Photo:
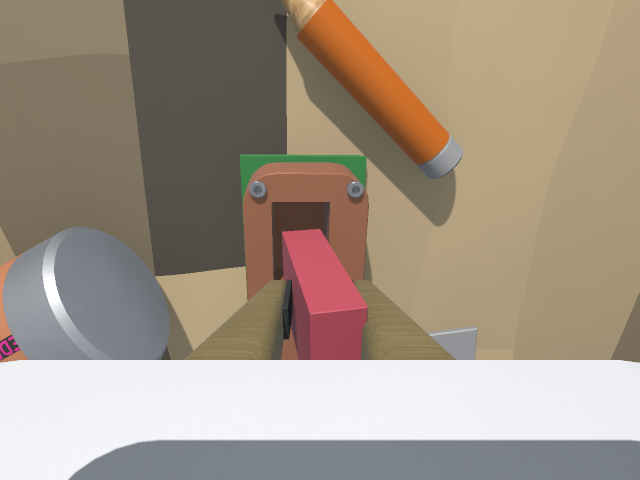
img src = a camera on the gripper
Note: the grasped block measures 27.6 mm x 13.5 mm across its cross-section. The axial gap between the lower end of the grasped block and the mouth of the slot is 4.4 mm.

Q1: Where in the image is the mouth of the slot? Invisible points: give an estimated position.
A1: x=300, y=247
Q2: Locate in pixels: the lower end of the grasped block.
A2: x=301, y=265
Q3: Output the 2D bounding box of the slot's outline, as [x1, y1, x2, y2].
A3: [271, 201, 330, 289]
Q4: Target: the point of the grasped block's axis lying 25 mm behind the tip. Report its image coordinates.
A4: x=315, y=300
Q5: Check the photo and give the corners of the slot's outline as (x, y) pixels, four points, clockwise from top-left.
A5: x=271, y=201, x=330, y=201, x=327, y=288, x=273, y=289
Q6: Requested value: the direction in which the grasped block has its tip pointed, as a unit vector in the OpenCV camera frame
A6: [-0.21, -0.36, 0.91]
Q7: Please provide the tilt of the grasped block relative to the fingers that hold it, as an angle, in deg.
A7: 12
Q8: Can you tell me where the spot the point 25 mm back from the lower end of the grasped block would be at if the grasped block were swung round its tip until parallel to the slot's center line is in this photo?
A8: x=305, y=301
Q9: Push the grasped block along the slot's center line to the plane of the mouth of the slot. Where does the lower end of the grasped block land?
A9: x=301, y=260
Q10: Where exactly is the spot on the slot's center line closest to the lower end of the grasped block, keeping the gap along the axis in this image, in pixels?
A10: x=301, y=252
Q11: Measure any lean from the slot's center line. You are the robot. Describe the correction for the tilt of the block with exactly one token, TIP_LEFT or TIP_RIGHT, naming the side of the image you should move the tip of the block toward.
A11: TIP_RIGHT
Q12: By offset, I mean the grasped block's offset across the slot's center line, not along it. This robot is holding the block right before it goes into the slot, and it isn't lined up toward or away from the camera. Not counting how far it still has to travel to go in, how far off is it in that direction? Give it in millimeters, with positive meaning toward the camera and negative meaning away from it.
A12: -5.3 mm
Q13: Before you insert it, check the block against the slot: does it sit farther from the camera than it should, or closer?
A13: Farther
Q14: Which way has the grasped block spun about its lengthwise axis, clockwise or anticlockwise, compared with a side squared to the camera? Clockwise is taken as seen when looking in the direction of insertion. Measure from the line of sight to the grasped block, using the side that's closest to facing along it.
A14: clockwise
